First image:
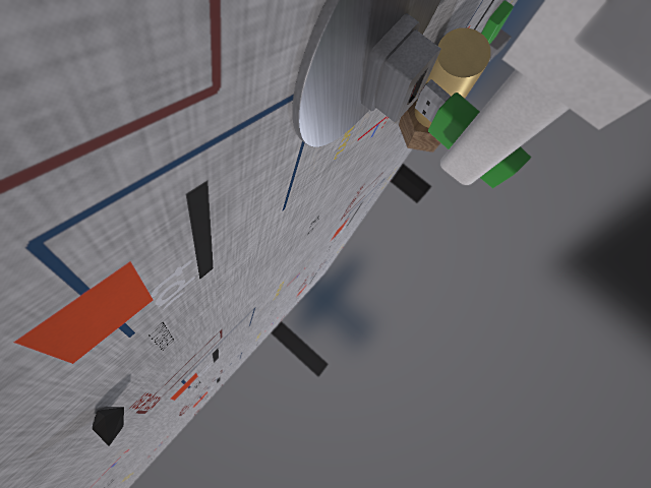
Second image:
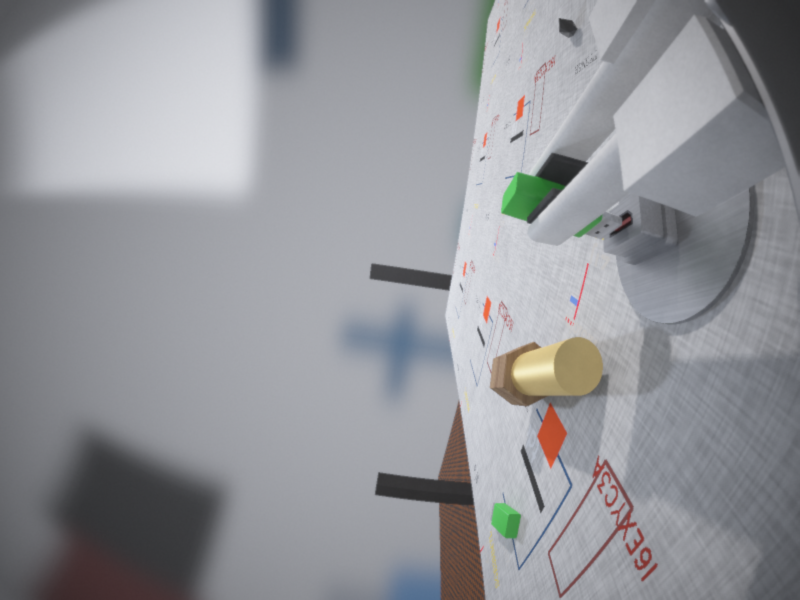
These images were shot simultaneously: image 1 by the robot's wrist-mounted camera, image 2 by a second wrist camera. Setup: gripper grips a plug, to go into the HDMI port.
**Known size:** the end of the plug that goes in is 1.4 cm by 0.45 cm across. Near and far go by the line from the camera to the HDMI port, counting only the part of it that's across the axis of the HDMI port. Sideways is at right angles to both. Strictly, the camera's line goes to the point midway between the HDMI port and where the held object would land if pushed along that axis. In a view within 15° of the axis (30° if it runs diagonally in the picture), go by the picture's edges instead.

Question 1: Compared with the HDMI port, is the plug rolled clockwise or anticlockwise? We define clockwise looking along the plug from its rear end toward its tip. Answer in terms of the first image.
anticlockwise
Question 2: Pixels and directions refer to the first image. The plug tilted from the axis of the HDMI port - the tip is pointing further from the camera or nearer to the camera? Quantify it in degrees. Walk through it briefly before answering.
If it were straight, the plug would be seen about 81° from end-on
It's seen about 77° from end-on
Its rear end leans 81 - 77 = 4° nearer to the camera, so its tip points further from the camera
Answer: further, 4°
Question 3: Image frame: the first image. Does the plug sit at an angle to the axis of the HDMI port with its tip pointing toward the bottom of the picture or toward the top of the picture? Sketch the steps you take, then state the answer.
Tip at [421, 95]
30 mm back along its center line: [487, 153]
If it were straight, that would be at [491, 148]
The difference has a component of 5.7 px toward the bottom of the picture
At about 3.35 px/mm, that's 5.7 / 3.35 = 1.7 mm
Its rear end leans asin(1.7 / 30) = 3° that way, so its tip points toward the top of the picture
Answer: up
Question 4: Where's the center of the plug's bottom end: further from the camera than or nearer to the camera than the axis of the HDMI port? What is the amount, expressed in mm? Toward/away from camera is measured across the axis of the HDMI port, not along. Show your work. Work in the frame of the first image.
The first image: tip at [421, 95], HDMI port at [416, 89]
The second image: tip at [611, 227], HDMI port at [620, 223]
Let g be the gap along the axis, d the offset away from the first image's camera, and s the offset downward in the first image
s ≈ 0.4 mm
In the first image it looks 2.8 mm out along the axis: 0.98 g + 0.18 d = 2.8
In the second image it looks 2.2 mm across the axis (down is positive): 0.89 d - 0.45 s = 2.2
Solving: g = 2.4 mm, d = 2.7 mm
Answer: further, 2.7 mm
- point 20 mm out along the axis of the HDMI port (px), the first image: [462, 125]
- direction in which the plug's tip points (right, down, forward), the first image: [-0.70, -0.70, 0.13]
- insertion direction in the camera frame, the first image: [-0.76, -0.65, 0.10]
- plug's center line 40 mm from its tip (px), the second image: [509, 193]
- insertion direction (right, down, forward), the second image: [0.99, 0.15, -0.02]
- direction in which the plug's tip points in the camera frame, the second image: [0.97, 0.23, -0.02]
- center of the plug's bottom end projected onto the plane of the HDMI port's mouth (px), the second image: [616, 228]
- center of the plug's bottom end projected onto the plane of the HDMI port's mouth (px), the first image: [416, 91]
